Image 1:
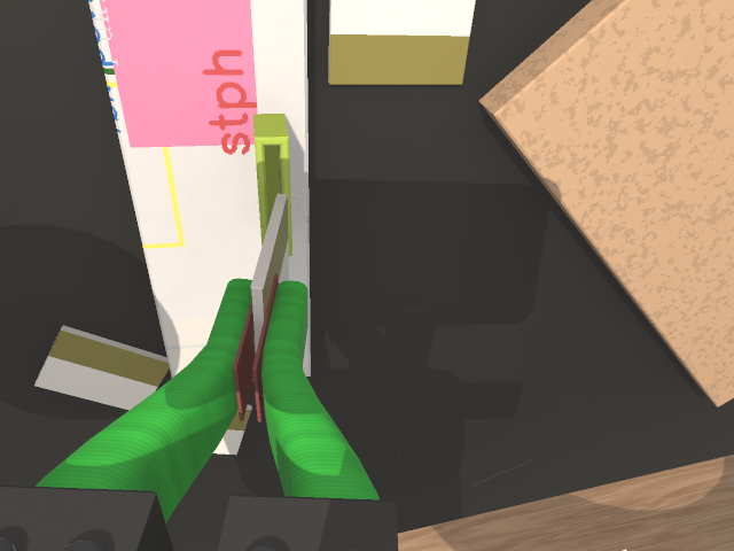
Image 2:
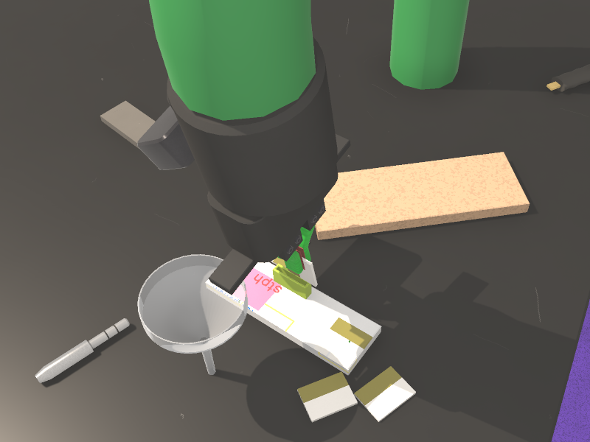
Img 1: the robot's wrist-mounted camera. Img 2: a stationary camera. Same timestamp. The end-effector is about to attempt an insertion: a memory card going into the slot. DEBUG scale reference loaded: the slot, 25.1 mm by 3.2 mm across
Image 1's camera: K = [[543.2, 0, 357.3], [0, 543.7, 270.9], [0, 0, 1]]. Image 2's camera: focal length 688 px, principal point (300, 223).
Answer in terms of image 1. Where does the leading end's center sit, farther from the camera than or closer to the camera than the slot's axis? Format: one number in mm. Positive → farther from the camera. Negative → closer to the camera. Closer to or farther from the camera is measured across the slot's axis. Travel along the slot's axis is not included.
8.7
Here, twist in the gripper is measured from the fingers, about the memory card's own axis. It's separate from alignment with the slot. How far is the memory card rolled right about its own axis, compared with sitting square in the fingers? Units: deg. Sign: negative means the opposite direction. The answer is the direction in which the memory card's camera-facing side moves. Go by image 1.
1
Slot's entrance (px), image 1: (275, 202)
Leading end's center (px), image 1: (283, 242)
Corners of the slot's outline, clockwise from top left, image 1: (263, 146), (280, 146), (284, 250), (270, 251)
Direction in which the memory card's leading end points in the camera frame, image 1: [0.02, -0.59, 0.81]
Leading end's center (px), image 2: (302, 277)
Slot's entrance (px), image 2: (291, 275)
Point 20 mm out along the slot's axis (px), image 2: (290, 257)
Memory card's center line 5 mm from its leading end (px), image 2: (301, 274)
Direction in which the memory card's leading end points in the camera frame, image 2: [0.13, 0.53, 0.84]
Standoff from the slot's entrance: 2.4 mm
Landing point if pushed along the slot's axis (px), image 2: (302, 279)
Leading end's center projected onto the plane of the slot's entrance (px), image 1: (282, 236)
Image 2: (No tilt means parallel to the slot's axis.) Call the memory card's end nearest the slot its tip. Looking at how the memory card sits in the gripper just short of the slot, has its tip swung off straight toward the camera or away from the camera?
Its tip has swung 9° away from the camera.
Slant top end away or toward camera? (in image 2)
away
